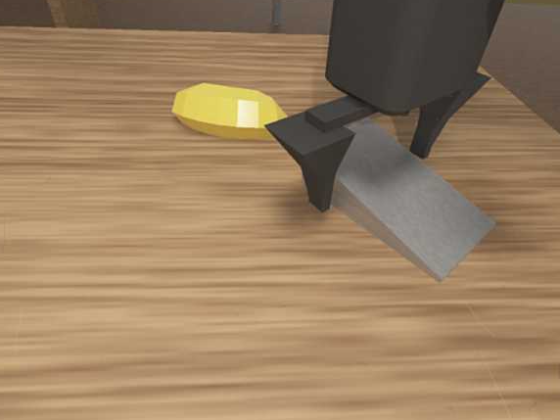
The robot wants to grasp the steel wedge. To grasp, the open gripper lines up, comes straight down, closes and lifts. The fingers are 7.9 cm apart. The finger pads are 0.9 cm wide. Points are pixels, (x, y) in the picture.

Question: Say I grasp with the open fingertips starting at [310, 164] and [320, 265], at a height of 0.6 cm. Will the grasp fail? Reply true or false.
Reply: true
